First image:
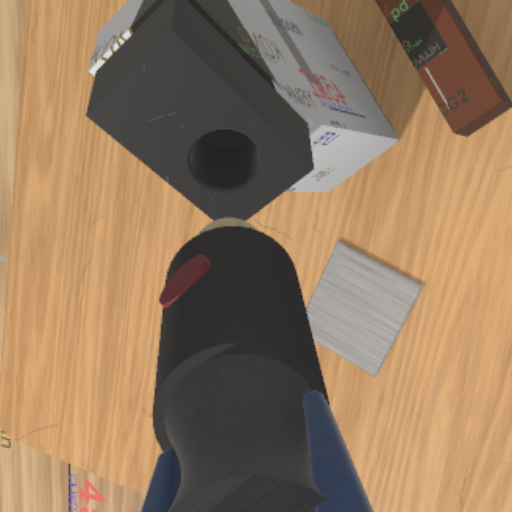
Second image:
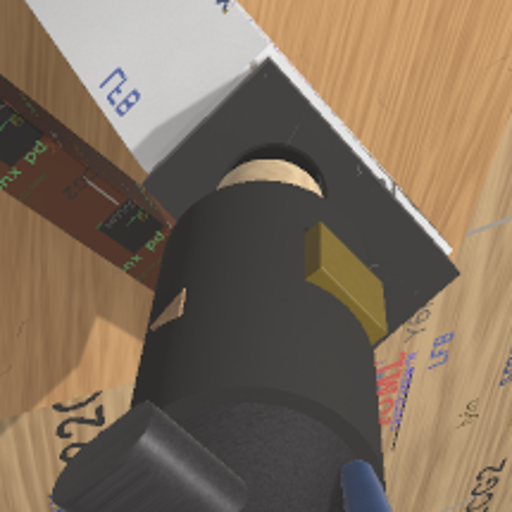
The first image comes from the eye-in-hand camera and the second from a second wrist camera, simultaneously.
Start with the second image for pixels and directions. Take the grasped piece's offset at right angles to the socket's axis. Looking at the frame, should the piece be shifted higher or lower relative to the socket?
Lower

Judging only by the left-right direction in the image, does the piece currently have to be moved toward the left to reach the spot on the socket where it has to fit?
No

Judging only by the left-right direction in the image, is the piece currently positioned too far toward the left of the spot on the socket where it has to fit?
Yes

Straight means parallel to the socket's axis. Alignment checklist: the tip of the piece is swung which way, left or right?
right

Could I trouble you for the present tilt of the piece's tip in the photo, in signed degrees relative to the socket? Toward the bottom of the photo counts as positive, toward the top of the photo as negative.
-17°

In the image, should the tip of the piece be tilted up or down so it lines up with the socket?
down

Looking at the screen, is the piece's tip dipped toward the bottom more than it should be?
No
